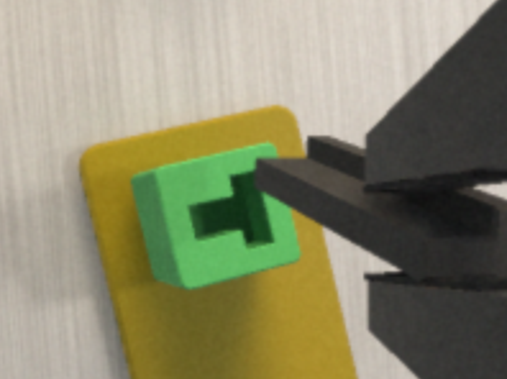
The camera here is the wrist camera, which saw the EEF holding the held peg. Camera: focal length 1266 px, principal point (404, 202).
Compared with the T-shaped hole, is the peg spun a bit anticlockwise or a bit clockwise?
clockwise
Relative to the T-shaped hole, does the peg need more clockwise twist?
No.
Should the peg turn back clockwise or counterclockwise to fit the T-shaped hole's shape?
counterclockwise
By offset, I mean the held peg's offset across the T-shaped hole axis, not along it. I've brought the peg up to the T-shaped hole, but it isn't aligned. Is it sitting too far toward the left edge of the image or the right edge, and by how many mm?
The right edge, 4.8 mm
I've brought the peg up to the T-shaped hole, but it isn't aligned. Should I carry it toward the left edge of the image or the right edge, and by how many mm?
The left edge, 4.8 mm
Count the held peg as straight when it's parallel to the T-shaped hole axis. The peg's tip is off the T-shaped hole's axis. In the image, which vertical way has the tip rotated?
Up
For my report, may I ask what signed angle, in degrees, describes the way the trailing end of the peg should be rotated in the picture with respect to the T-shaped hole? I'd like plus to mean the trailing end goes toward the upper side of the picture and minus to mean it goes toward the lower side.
+10°
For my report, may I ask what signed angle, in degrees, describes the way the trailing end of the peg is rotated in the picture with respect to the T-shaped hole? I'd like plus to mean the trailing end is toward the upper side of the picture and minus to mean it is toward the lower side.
-10°
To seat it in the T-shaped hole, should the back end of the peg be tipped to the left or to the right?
left
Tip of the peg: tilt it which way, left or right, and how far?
4° to the right
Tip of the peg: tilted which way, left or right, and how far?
4° to the left
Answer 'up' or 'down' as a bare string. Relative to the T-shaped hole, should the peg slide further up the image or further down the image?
down
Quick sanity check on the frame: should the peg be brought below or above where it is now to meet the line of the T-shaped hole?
Below
